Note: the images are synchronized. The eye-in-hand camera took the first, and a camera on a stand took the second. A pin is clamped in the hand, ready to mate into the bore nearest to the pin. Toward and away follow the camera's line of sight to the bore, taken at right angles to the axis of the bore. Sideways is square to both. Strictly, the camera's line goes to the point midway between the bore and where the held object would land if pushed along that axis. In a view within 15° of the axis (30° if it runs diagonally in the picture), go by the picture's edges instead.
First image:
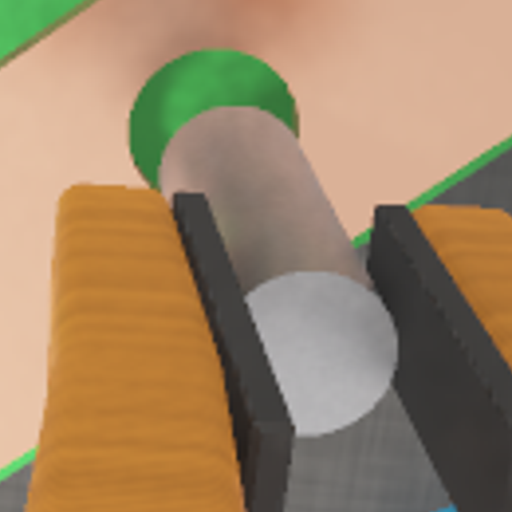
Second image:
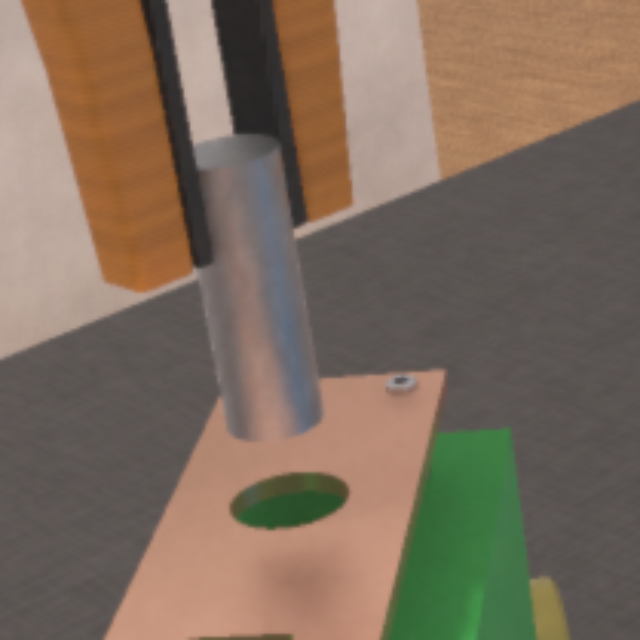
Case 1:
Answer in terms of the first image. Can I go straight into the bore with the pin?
Yes. It's lined up and straight, so slide it straight in.
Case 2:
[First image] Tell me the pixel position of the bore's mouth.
(213, 130)
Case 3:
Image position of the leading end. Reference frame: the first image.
(232, 174)
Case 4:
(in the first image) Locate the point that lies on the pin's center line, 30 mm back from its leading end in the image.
(294, 324)
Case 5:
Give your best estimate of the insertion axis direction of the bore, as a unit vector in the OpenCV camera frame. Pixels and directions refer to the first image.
[0.00, -0.31, 0.95]
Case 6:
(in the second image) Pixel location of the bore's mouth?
(289, 500)
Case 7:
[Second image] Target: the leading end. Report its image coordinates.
(275, 419)
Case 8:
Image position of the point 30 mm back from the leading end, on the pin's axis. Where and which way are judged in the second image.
(234, 190)
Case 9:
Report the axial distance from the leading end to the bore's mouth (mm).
11.2 mm
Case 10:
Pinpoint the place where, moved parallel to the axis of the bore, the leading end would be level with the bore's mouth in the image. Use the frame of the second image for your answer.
(289, 500)
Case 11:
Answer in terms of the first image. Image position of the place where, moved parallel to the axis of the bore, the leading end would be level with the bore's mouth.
(213, 130)
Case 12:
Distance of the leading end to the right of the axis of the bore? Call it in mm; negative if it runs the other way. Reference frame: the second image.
0.0
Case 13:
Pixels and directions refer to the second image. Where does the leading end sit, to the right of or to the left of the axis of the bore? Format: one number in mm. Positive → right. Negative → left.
0.0
